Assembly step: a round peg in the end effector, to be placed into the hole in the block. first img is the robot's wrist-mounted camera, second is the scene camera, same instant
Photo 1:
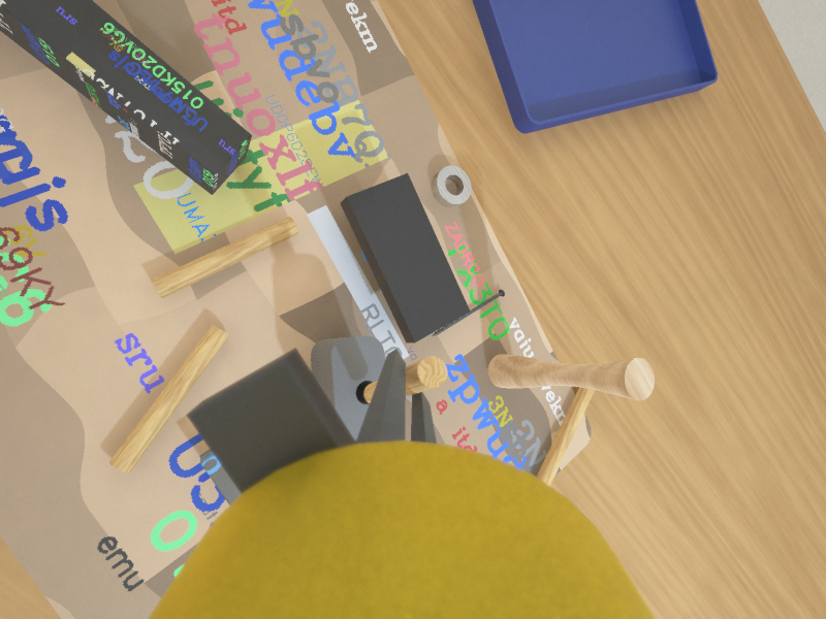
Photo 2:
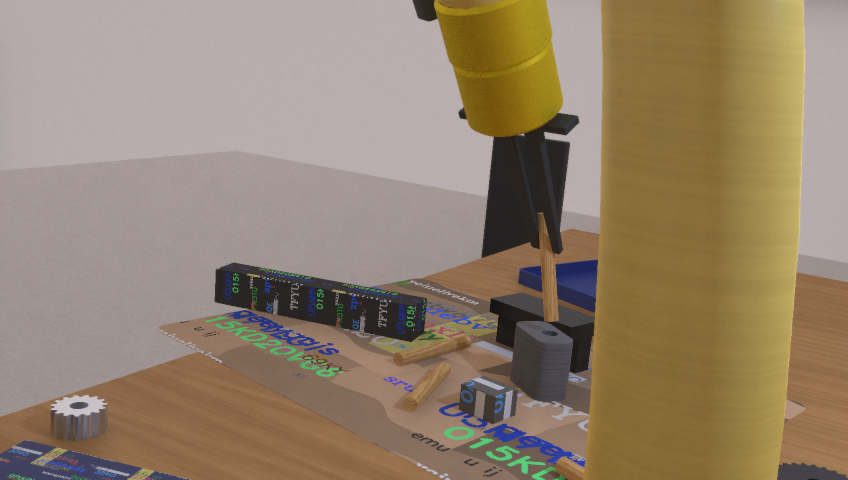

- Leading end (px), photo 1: (374, 393)
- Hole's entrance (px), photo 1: (367, 392)
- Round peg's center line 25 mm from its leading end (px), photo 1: (388, 388)
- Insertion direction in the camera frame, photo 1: [-0.41, 0.08, 0.91]
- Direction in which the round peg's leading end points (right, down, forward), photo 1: [-0.30, 0.25, 0.92]
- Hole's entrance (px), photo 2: (549, 333)
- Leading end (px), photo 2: (551, 320)
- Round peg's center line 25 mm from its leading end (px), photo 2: (549, 287)
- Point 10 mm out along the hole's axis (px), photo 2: (551, 320)
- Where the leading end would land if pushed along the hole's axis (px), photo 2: (549, 333)
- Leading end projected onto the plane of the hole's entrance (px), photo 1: (367, 392)
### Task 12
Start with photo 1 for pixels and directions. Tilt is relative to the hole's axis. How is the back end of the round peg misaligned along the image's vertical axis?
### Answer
Tilted up
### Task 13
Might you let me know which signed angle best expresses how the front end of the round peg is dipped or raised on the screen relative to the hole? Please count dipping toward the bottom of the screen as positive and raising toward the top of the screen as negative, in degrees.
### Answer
+8°
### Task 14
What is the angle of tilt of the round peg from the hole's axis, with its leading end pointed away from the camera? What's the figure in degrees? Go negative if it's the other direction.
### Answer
9
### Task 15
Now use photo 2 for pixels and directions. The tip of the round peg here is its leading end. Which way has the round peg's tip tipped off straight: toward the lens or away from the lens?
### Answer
Toward the lens, by 6°.
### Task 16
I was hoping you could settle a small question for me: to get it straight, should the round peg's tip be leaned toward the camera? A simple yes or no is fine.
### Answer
No
